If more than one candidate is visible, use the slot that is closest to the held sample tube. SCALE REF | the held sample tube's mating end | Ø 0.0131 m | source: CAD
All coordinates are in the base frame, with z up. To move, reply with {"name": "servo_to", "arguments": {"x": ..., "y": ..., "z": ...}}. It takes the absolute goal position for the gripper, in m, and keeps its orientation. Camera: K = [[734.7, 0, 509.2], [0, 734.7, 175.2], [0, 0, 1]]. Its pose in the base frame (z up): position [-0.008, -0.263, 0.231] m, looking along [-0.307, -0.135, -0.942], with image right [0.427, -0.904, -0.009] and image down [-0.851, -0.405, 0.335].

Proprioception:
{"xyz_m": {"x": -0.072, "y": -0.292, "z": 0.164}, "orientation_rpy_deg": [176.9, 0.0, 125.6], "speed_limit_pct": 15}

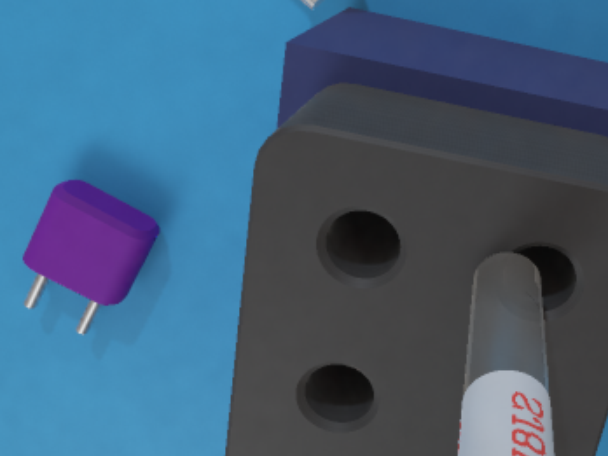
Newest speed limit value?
15%

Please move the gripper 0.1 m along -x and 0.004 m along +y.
{"name": "servo_to", "arguments": {"x": -0.172, "y": -0.288, "z": 0.164}}

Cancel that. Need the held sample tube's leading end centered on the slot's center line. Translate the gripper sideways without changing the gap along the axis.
{"name": "servo_to", "arguments": {"x": -0.070, "y": -0.298, "z": 0.164}}
